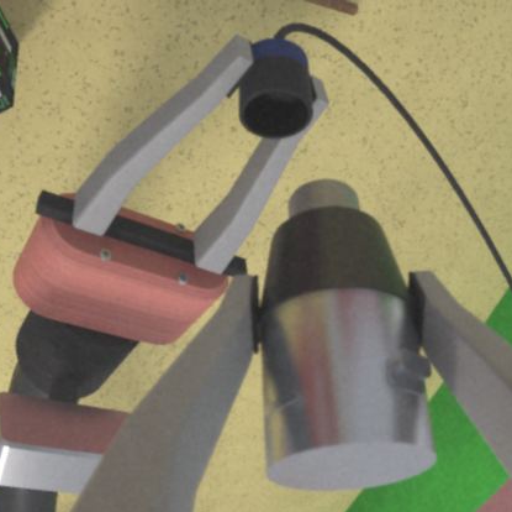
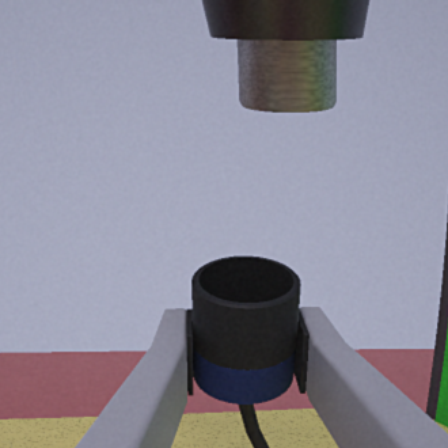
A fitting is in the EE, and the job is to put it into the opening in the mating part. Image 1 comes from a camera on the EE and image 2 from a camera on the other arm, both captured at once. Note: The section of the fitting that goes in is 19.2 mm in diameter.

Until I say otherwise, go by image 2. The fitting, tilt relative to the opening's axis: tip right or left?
Right
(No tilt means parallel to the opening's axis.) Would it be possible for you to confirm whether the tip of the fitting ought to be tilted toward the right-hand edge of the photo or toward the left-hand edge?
It ought to be tilted toward the left-hand edge.
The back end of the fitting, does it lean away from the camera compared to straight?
Yes
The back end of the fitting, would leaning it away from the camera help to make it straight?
No
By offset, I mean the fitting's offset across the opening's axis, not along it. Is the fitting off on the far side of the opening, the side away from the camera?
Yes
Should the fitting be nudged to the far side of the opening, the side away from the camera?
No
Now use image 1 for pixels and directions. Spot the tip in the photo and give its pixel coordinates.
(323, 201)
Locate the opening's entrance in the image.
(275, 115)
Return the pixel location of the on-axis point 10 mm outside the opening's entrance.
(276, 138)
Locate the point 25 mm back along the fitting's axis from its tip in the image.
(332, 278)
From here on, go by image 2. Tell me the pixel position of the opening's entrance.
(246, 279)
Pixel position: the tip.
(287, 104)
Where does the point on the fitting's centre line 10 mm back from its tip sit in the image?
(287, 55)
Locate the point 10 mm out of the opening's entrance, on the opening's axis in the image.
(247, 234)
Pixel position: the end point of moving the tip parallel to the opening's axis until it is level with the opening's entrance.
(281, 260)
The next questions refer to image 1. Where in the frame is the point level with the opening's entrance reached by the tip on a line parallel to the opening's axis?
(314, 110)
